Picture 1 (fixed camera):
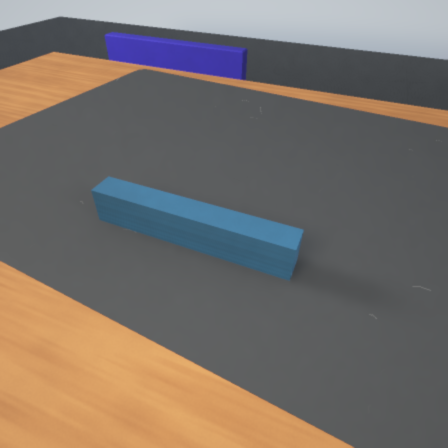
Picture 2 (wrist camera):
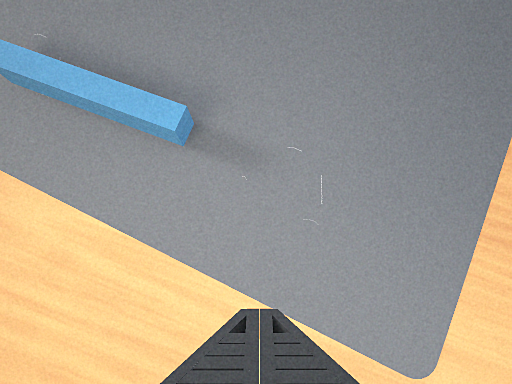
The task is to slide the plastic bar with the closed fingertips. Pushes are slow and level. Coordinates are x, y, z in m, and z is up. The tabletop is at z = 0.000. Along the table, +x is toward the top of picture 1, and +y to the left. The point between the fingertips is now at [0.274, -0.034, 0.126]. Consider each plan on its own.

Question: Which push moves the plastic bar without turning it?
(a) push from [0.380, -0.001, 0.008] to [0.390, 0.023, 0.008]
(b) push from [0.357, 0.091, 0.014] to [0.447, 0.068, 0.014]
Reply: (a)

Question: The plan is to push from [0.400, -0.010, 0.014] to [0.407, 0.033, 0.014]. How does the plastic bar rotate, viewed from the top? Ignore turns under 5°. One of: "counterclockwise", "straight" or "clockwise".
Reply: straight

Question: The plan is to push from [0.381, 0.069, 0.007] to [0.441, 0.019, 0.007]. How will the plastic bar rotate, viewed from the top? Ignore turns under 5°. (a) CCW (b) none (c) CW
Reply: a

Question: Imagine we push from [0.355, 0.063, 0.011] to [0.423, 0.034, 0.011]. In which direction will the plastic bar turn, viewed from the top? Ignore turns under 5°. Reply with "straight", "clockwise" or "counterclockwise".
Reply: counterclockwise

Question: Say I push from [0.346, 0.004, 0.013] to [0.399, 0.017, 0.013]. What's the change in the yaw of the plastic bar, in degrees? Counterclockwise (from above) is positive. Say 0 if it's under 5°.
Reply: 11

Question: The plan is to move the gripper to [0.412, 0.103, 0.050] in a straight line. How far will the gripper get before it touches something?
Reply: All the way

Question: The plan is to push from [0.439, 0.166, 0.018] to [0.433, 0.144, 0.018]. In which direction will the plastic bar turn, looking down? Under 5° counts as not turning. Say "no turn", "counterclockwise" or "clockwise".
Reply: no turn
